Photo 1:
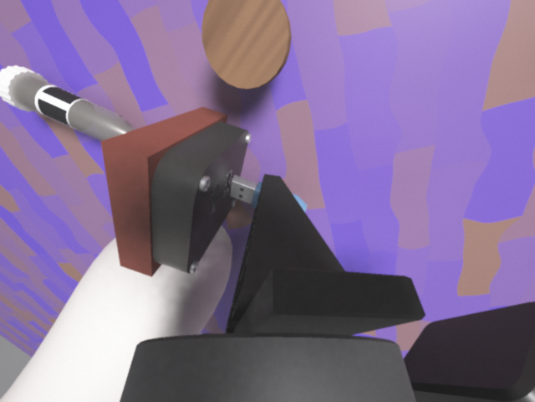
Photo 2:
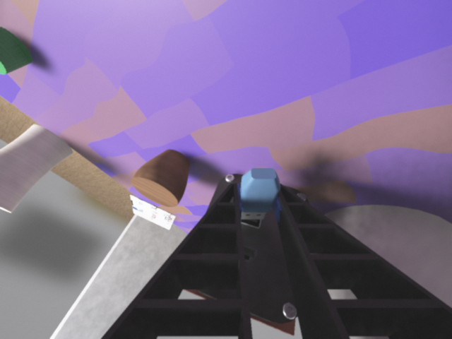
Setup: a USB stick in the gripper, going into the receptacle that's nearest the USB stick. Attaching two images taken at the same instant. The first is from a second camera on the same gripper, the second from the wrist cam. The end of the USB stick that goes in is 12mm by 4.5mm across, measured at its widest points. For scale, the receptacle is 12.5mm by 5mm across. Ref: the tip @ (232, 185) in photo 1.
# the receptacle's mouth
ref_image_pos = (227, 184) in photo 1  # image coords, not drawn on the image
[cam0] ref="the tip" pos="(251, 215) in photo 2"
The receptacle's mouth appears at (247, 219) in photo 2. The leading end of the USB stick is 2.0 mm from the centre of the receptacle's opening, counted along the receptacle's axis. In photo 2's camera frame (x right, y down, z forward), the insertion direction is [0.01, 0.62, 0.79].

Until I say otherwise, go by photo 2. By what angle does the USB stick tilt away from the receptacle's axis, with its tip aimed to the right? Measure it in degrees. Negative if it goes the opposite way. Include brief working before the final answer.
Tip at (251, 215)
30 mm back along its center line: (260, 184)
If it were straight, that would be at (259, 182)
The difference has a component of 1.5 px to the right
At about 2.61 px/mm, that's 1.5 / 2.61 = 0.6 mm
Its back end leans asin(0.6 / 30) = 1° that way, so its tip points to the left
Final answer: -1

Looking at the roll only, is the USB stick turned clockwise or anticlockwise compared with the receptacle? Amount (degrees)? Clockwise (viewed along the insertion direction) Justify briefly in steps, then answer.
Across its tip, its midline runs from (240, 215) to (263, 215)
Matched to the receptacle, that would run from (240, 211) to (263, 218)
So it's rolled about 19° anticlockwise
Final answer: 19 deg anticlockwise

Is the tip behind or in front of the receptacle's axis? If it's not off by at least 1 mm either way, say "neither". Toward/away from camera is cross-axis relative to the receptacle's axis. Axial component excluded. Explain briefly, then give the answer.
Photo 2: tip at (251, 215), receptacle at (247, 219)
Photo 1: tip at (232, 185), receptacle at (227, 184)
Let g be the gap along the axis, d the offset away from photo 2's camera, and s the offset to the right in photo 2
s ≈ 1.4 mm
In photo 2 it looks 2.5 mm out along the axis: 0.4 g + 0.92 d - 0.02 s = 2.5
In photo 1 it looks 2.4 mm out along the axis: 0.98 g + 0.17 d + 0.12 s = 2.4
Solving: g = 1.9 mm, d = 1.9 mm
Final answer: Behind

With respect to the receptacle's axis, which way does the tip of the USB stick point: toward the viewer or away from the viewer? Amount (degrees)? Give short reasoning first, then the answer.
Tip at (251, 215)
30 mm back along its center line: (260, 184)
If it were straight, that would be at (259, 182)
The difference has a component of 1.6 px toward the viewer
At about 2.1 px/mm, that's 1.6 / 2.1 = 0.8 mm
Its back end leans asin(0.8 / 30) = 2° that way, so its tip points away from the viewer
Final answer: 2 deg away

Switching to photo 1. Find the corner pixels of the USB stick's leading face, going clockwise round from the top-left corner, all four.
(235, 174), (233, 190), (229, 196), (231, 180)

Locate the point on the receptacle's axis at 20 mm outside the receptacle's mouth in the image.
(266, 197)

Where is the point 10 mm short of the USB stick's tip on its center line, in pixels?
(251, 192)

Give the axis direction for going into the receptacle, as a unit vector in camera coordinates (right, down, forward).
[-0.95, -0.32, 0.02]

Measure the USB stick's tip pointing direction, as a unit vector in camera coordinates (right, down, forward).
[-0.94, -0.35, 0.03]

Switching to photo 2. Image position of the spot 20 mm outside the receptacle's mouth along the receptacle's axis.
(251, 201)

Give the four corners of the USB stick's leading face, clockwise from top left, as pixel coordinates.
(239, 211), (262, 211), (263, 219), (240, 219)

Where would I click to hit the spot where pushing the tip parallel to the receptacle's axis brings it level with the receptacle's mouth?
(251, 216)

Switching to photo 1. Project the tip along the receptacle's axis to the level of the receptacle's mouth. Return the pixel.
(228, 184)
